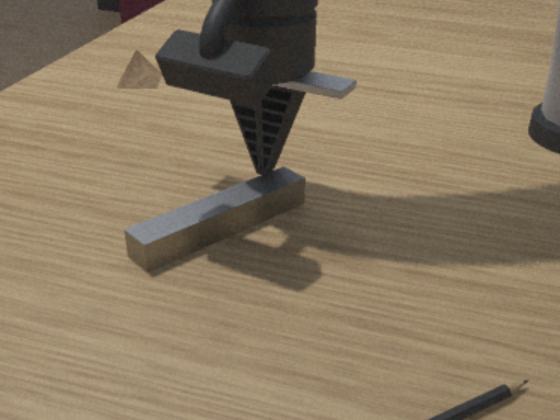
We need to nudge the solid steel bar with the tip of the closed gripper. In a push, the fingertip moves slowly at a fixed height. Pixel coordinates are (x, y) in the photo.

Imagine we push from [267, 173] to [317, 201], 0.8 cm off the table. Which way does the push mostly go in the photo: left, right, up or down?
right

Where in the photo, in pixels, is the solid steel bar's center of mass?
[220, 215]

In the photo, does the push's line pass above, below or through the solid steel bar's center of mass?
Above it

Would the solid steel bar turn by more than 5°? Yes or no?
Yes
